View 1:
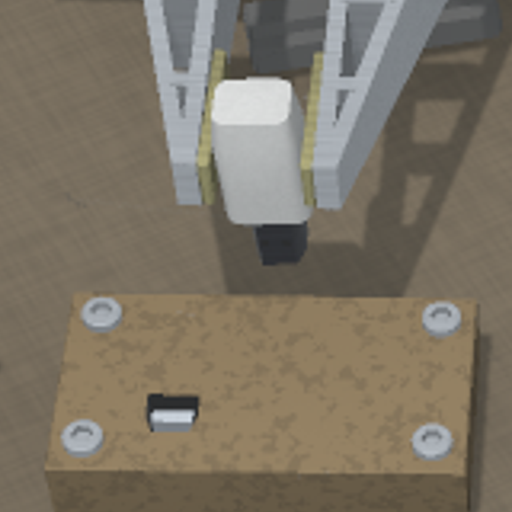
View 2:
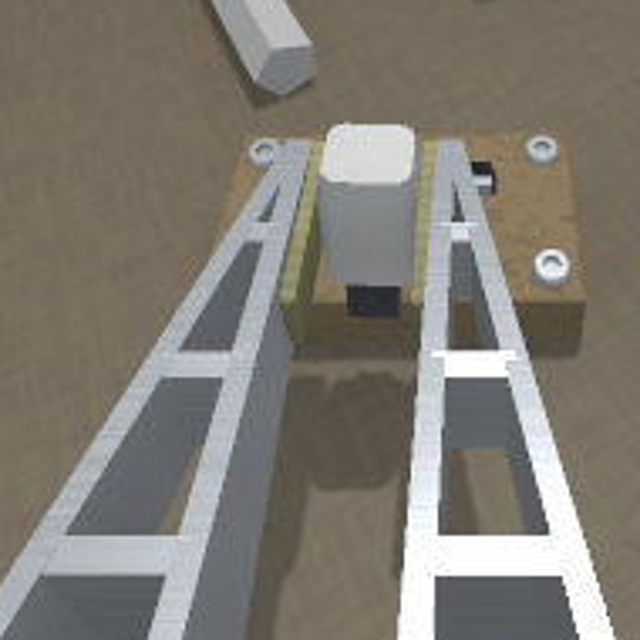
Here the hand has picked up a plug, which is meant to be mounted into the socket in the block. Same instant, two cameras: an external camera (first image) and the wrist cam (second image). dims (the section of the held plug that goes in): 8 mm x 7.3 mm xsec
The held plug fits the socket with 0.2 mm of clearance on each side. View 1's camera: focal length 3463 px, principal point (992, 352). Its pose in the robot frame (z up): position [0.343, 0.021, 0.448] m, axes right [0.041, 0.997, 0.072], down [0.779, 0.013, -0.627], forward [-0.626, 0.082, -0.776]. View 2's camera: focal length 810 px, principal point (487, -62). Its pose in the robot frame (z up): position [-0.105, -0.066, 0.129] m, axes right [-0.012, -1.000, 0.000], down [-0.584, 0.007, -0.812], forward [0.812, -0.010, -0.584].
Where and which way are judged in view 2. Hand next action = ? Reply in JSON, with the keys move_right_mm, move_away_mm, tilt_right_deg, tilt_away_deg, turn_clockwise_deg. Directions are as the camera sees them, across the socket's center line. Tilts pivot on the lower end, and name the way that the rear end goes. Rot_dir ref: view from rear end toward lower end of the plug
{"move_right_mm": 18.6, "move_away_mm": 26.9, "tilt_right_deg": -3, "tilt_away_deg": 1, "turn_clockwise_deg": -1}
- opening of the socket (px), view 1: (171, 413)
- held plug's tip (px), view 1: (282, 248)
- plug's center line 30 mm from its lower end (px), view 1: (256, 125)
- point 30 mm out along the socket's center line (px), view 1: (150, 294)
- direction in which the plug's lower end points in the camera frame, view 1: [-0.02, 0.63, 0.78]
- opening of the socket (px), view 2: (475, 178)
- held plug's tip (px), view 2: (376, 296)
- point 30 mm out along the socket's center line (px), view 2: (474, 67)
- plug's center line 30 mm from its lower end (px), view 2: (370, 177)
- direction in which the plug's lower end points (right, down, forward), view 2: [-0.05, 0.81, 0.59]
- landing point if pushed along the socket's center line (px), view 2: (380, 321)
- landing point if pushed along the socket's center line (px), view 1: (286, 278)
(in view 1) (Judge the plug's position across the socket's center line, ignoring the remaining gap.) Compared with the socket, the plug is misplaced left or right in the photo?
Right
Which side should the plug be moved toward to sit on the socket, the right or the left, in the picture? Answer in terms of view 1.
left
